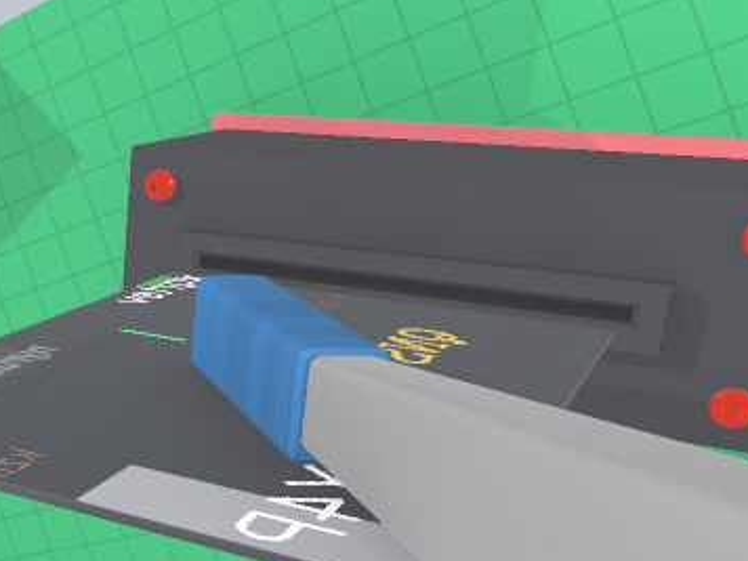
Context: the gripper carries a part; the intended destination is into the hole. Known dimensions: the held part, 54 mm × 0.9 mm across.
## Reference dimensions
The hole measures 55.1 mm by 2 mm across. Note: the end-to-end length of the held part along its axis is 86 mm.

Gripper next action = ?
It's lined up and straight, so slide it straight in.
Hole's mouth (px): (393, 286)
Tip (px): (370, 301)
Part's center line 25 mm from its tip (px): (308, 339)
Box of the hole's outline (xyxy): [200, 255, 629, 324]
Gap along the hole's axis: 9.8 mm
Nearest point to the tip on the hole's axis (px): (372, 299)
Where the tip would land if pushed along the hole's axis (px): (391, 288)
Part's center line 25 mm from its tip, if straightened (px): (308, 340)
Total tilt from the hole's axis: 0°
